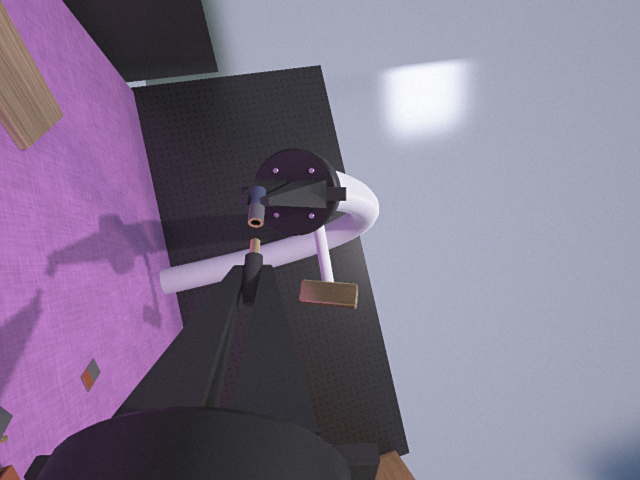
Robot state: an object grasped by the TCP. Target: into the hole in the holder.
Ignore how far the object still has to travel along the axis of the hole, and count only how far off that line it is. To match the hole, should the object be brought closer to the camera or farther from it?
Farther
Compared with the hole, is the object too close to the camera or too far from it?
Too close
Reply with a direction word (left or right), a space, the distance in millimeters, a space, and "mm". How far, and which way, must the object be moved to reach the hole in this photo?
left 0.9 mm
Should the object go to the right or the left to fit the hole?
It should go to the left.
